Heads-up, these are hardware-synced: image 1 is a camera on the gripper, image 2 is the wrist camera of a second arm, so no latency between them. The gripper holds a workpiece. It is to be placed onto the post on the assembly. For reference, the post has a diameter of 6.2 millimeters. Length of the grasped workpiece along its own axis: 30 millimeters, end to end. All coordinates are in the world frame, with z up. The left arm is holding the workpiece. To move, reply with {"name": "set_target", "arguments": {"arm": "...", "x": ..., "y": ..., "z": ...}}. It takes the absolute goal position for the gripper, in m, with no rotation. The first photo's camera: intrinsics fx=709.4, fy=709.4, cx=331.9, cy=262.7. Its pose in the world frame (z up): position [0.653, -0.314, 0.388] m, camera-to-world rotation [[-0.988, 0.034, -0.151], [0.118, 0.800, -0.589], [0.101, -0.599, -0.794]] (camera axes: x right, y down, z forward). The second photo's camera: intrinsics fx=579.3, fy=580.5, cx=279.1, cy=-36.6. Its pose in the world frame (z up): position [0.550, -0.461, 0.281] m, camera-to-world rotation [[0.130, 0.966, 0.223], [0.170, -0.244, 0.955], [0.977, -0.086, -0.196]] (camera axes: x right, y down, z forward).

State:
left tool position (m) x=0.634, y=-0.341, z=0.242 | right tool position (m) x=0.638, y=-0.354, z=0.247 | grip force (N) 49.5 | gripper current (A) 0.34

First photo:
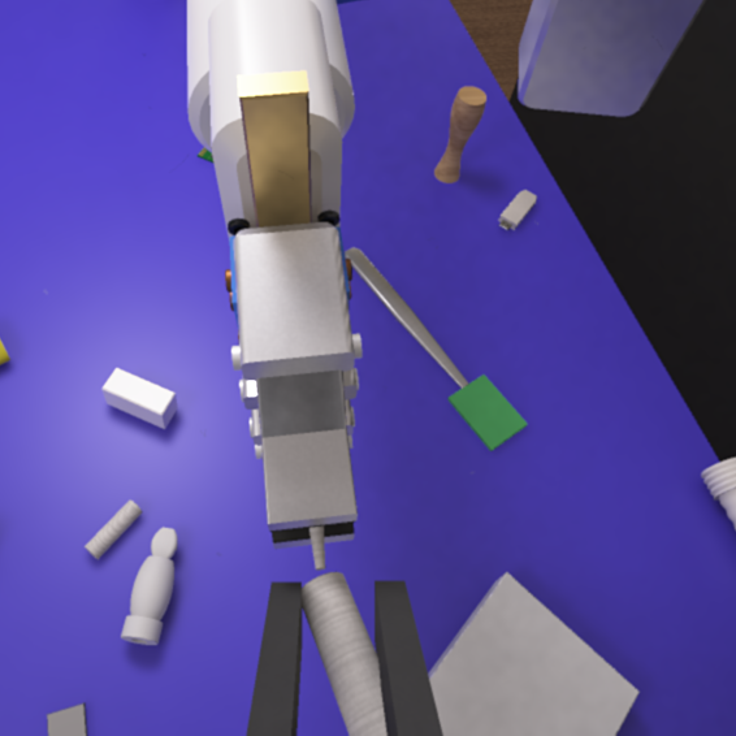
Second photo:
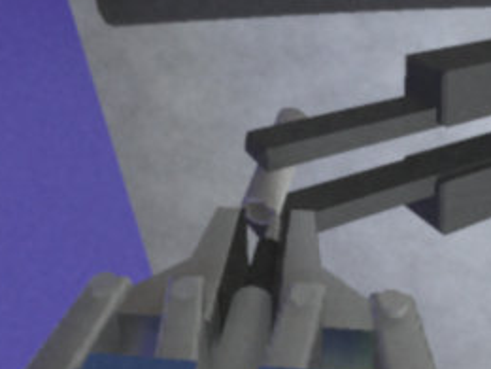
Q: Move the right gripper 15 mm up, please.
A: {"name": "set_target", "arguments": {"arm": "right", "x": 0.638, "y": -0.354, "z": 0.262}}
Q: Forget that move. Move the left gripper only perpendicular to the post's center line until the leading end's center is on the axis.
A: {"name": "set_target", "arguments": {"arm": "left", "x": 0.634, "y": -0.341, "z": 0.246}}
